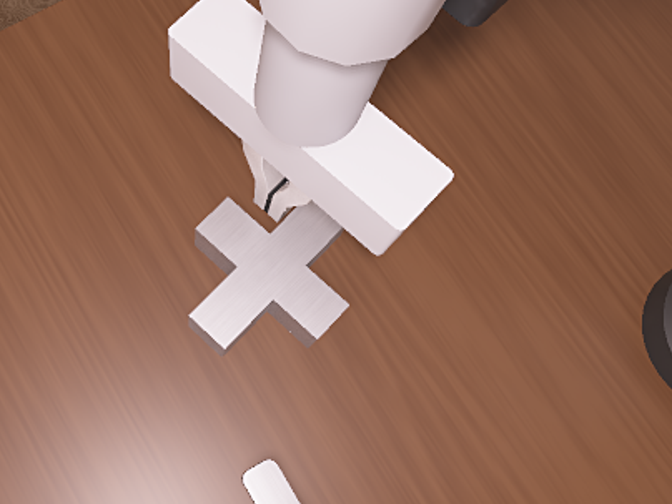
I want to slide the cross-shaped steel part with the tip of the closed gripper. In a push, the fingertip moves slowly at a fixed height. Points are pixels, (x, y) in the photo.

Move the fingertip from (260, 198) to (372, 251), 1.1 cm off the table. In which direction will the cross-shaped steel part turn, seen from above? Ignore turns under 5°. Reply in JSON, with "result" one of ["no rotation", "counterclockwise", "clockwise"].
{"result": "clockwise"}
